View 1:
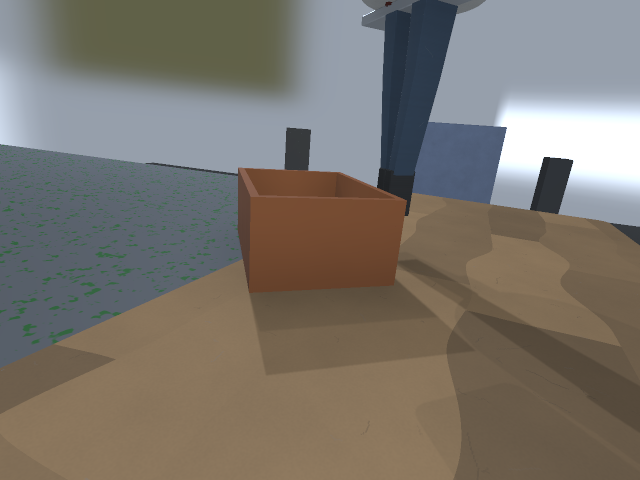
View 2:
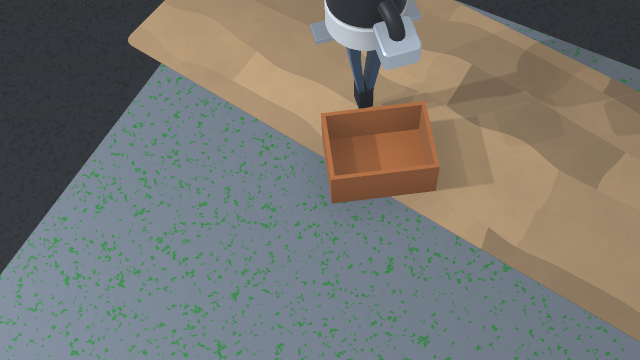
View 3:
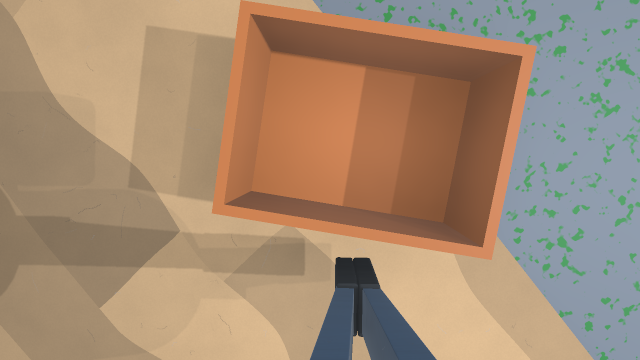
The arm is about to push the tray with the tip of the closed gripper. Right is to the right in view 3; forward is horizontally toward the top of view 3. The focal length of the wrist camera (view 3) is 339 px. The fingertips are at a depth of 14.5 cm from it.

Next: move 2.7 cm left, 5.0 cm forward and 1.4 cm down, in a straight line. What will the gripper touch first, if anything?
The tray

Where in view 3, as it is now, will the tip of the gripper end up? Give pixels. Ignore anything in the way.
(292, 161)

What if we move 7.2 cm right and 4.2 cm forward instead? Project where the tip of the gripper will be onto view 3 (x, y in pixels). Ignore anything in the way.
(528, 182)

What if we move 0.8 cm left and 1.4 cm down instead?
(333, 267)

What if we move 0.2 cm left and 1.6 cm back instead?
(348, 314)
